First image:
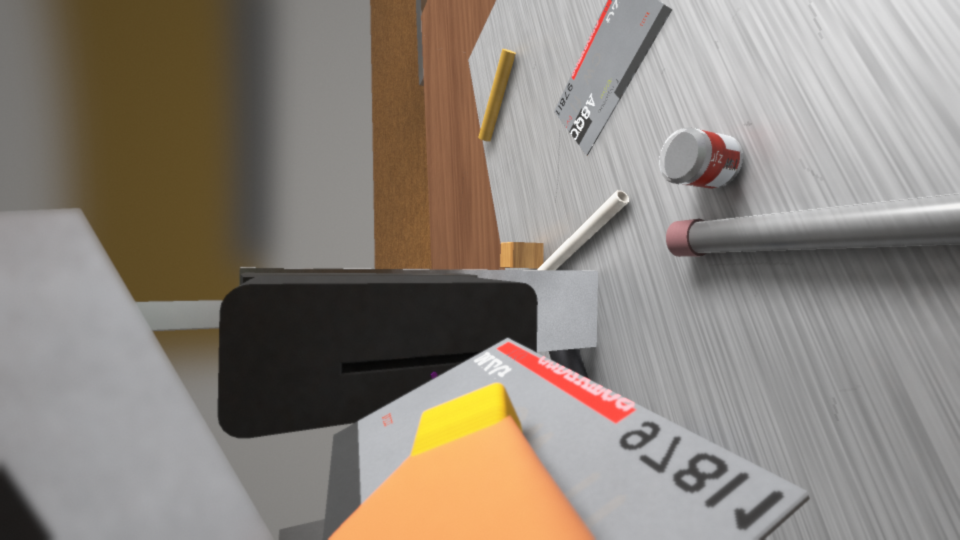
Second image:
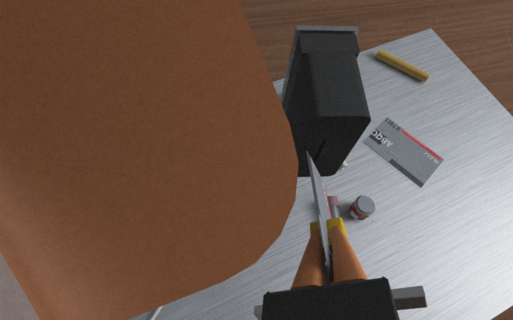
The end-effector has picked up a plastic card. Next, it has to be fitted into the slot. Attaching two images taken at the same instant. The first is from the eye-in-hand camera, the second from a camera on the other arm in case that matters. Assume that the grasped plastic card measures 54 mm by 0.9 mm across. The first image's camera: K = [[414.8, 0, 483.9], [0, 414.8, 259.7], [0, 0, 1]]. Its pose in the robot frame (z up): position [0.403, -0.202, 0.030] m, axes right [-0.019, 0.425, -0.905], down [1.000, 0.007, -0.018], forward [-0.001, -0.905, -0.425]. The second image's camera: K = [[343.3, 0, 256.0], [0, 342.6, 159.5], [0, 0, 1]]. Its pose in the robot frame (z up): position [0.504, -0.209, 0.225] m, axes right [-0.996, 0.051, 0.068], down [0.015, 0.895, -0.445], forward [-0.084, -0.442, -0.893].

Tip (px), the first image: (426, 384)
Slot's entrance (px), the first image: (434, 360)
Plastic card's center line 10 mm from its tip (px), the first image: (433, 395)
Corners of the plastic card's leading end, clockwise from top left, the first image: (338, 431), (503, 339), (504, 342), (340, 434)
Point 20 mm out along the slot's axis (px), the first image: (457, 377)
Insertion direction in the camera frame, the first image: [-0.42, -0.01, 0.91]
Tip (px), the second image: (316, 169)
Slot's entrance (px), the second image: (316, 157)
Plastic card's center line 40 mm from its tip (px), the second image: (325, 218)
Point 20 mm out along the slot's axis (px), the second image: (319, 180)
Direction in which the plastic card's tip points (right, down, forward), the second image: [-0.06, -0.83, 0.55]
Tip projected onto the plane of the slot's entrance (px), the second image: (314, 153)
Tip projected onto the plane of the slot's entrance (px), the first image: (413, 372)
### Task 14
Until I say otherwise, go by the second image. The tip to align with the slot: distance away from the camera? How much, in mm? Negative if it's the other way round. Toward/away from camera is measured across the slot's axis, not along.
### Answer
7.2
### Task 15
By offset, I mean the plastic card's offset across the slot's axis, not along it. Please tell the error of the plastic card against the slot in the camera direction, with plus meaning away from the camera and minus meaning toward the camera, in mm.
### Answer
-7.2 mm
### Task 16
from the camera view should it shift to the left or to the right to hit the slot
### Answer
to the right
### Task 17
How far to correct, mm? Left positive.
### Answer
-1.2 mm
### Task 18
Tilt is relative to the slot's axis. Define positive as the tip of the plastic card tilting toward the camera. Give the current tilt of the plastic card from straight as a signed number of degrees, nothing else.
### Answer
-7
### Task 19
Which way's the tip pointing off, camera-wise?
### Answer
Away from the camera.
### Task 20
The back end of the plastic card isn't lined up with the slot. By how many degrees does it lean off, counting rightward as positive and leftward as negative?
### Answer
+2°
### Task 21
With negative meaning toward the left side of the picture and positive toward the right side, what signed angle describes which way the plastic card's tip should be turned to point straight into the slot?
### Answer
+2°
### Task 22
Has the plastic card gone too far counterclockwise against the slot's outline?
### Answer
Yes
